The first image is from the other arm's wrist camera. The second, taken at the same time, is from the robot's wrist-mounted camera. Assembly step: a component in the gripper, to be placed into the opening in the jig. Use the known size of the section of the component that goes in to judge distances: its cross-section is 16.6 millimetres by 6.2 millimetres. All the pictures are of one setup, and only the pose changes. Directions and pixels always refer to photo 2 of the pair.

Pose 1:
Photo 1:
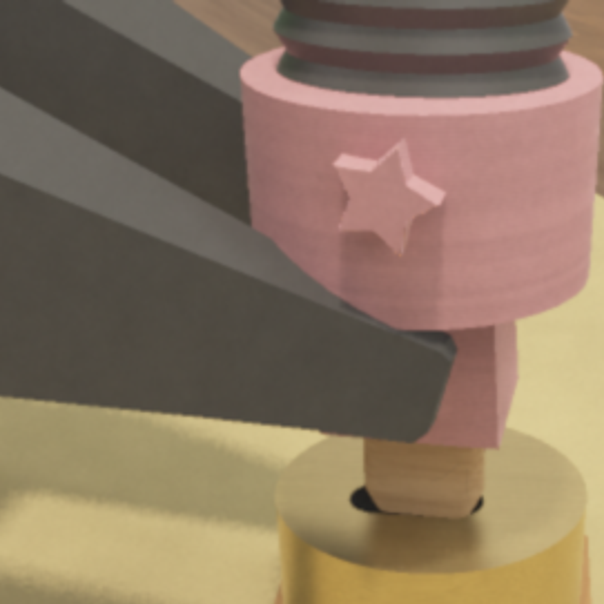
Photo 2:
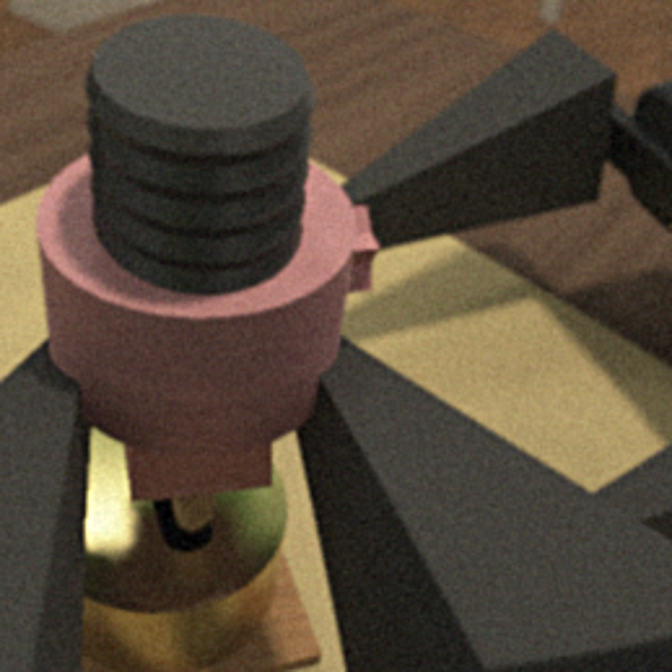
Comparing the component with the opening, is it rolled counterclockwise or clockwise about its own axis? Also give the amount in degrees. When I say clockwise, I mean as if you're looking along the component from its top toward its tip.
clockwise, 5.8°

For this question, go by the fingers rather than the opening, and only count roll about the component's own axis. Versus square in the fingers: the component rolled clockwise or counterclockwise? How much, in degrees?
counterclockwise, 5.3°

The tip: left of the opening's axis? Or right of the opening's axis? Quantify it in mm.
right, 1.6 mm

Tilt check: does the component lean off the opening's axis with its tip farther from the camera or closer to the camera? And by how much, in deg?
0.0°

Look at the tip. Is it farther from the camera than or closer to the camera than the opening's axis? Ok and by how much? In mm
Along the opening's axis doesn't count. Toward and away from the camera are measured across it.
farther, 1.7 mm
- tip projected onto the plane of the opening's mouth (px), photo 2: (188, 499)
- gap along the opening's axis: 0.2 mm

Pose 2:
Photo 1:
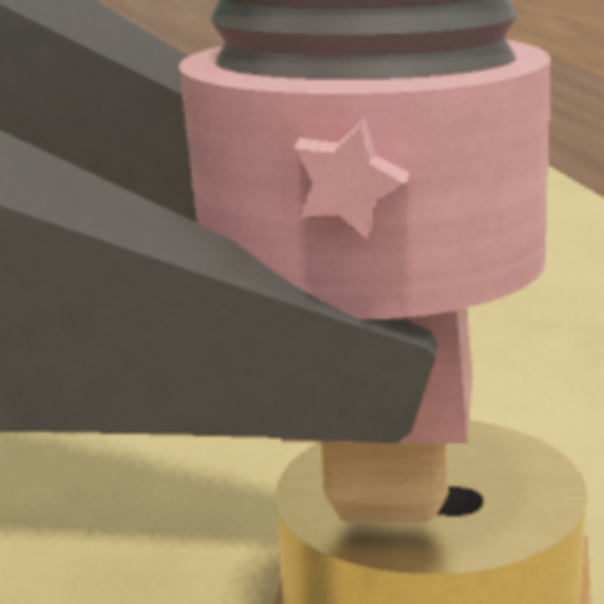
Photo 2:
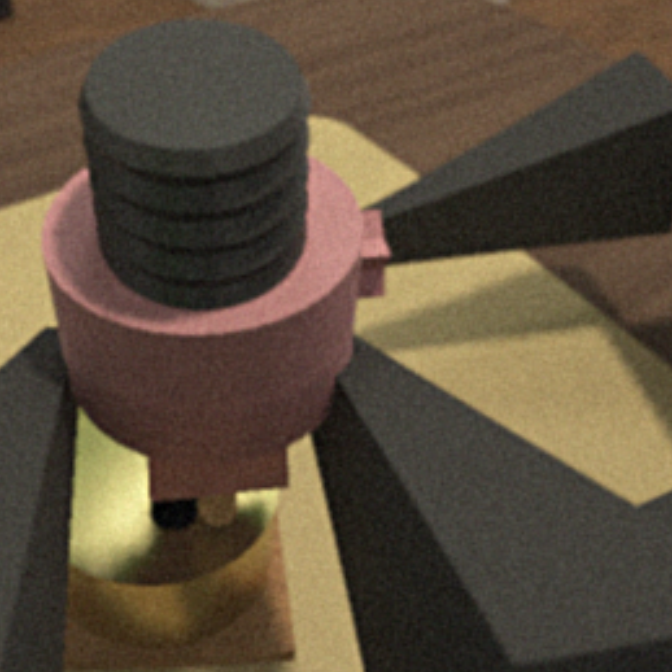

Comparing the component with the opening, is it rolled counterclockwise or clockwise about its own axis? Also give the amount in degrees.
counterclockwise, 0.9°

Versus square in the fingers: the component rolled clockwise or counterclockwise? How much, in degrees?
counterclockwise, 1.0°

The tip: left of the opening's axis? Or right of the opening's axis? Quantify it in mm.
right, 7.4 mm

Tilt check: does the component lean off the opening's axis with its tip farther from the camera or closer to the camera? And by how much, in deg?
farther, 1.6°

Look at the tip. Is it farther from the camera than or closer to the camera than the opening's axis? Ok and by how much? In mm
closer, 3.0 mm
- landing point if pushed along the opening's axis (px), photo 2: (215, 500)
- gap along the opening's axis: 1.9 mm

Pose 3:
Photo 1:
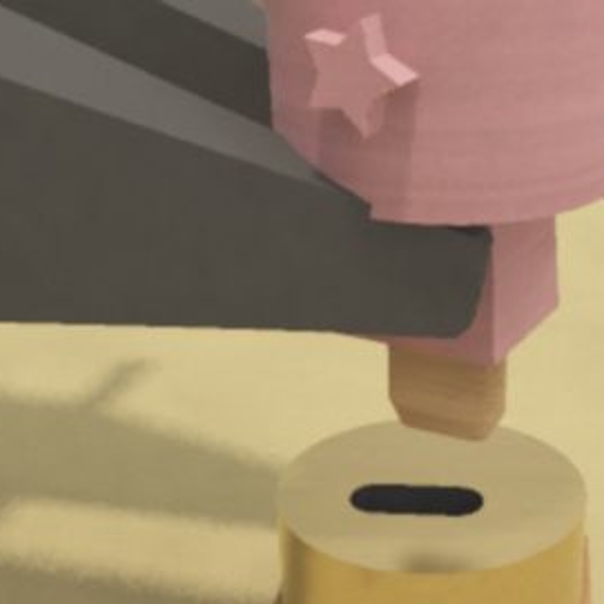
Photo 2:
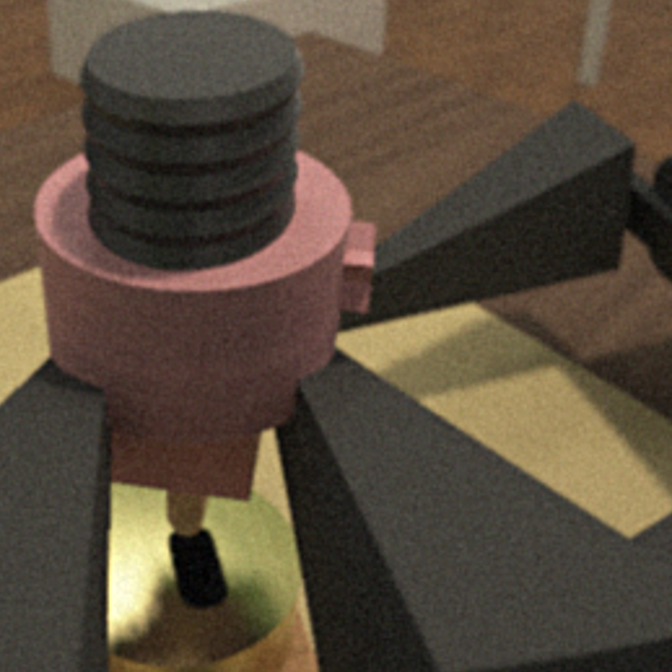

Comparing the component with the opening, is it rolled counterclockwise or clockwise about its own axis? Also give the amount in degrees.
clockwise, 22.1°

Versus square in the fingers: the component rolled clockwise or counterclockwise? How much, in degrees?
clockwise, 13.5°

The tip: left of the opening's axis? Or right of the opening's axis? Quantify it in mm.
left, 1.1 mm

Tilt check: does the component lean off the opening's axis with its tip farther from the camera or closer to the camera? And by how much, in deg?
0.0°

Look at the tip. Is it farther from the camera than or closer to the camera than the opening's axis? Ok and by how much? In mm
farther, 3.9 mm
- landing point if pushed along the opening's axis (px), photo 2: (190, 548)
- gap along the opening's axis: 11.5 mm

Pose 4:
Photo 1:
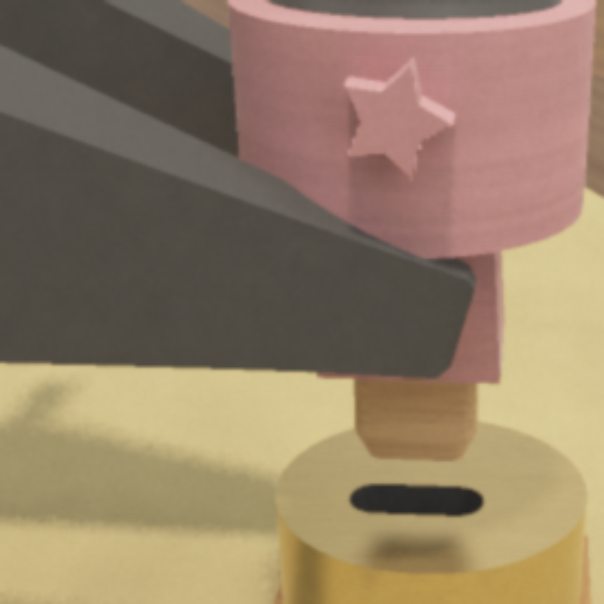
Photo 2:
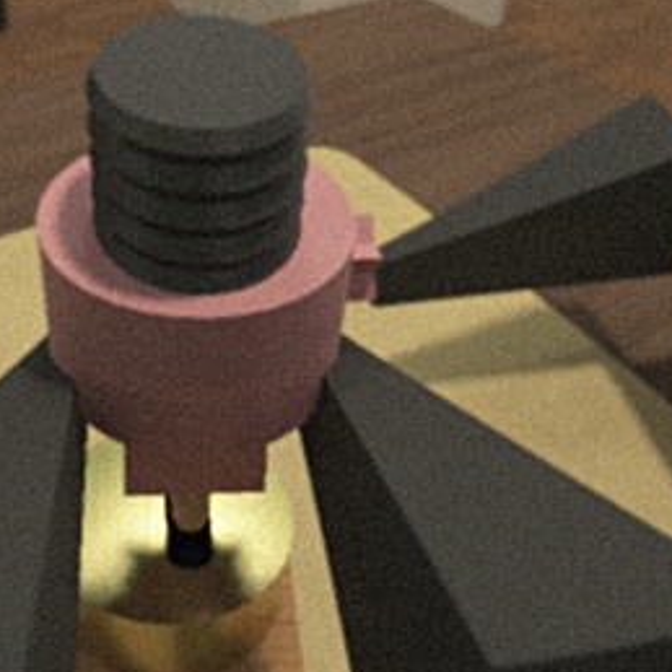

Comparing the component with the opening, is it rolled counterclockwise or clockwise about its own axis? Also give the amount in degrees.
0.0°

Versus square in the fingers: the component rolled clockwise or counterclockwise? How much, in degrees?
0.0°

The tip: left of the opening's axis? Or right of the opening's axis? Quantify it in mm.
0.0 mm

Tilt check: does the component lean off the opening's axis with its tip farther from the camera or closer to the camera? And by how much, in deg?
0.0°

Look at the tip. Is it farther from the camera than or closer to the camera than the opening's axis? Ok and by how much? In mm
0.0 mm
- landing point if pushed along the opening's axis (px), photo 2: (188, 525)
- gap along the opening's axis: 7.6 mm
